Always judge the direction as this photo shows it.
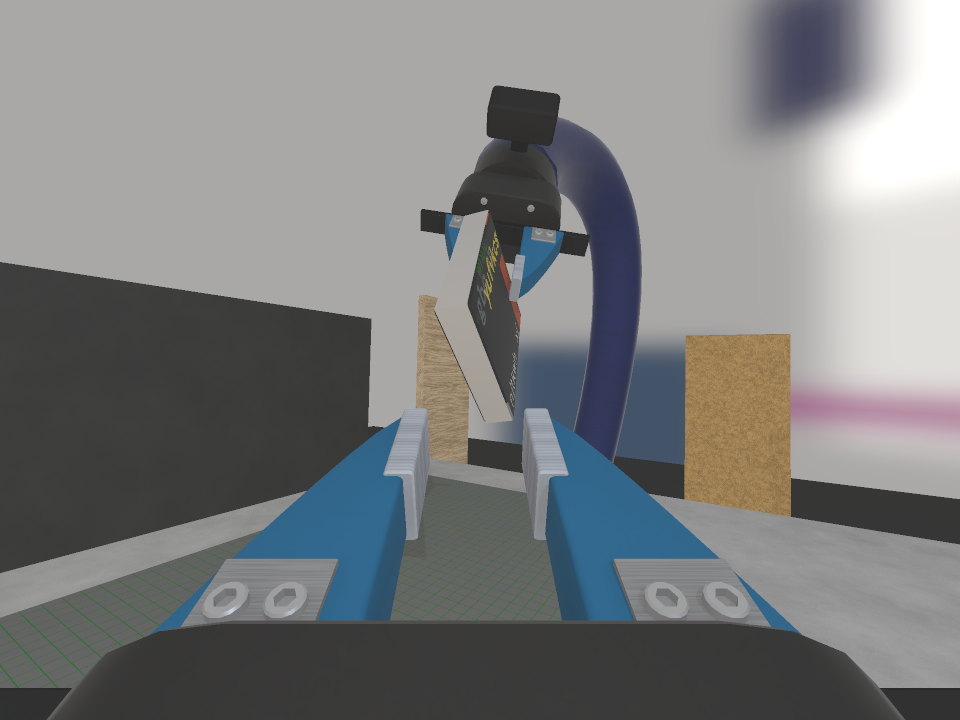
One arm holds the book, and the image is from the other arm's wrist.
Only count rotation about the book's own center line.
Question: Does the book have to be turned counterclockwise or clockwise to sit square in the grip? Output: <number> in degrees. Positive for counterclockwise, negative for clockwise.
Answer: -23
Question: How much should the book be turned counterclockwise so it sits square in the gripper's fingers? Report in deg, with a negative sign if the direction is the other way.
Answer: -23
